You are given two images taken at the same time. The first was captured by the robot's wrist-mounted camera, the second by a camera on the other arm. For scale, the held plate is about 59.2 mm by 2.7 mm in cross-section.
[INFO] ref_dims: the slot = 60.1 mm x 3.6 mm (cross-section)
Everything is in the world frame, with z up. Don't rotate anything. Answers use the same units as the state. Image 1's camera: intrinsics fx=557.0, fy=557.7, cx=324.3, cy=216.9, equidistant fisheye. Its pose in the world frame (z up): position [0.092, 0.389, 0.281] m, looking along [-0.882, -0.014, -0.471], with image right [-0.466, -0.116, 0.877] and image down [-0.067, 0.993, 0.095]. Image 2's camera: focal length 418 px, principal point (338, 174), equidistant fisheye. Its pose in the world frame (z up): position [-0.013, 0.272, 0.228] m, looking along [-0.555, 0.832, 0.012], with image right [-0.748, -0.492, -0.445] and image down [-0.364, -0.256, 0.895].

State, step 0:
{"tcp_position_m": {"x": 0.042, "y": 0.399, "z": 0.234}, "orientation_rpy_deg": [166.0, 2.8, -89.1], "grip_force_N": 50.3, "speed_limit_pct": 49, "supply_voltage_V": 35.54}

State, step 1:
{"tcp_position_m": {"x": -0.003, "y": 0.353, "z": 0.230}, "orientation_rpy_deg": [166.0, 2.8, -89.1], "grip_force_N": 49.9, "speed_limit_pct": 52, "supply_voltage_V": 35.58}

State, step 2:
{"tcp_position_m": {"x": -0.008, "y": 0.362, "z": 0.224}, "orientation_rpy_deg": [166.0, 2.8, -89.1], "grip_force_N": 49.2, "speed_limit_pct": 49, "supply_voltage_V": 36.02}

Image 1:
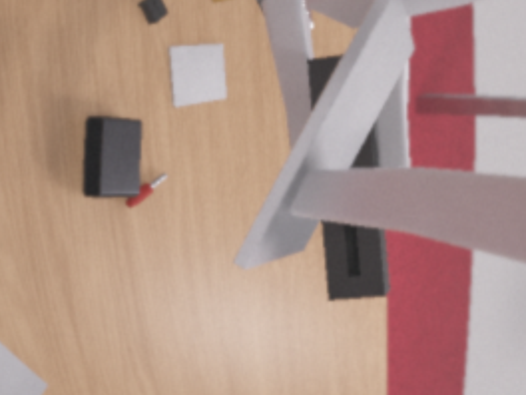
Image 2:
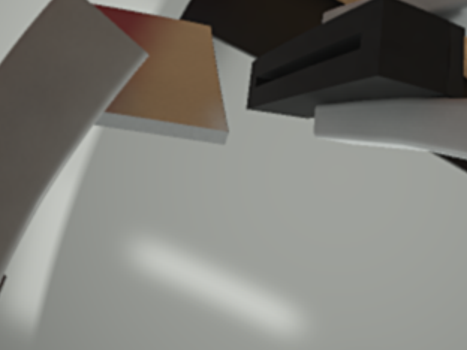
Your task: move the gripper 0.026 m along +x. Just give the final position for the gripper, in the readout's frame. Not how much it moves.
{"x": 0.018, "y": 0.362, "z": 0.224}

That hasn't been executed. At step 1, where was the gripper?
{"x": -0.003, "y": 0.353, "z": 0.230}

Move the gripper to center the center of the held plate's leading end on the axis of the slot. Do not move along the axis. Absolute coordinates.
{"x": -0.006, "y": 0.367, "z": 0.219}

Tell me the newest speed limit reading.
49%
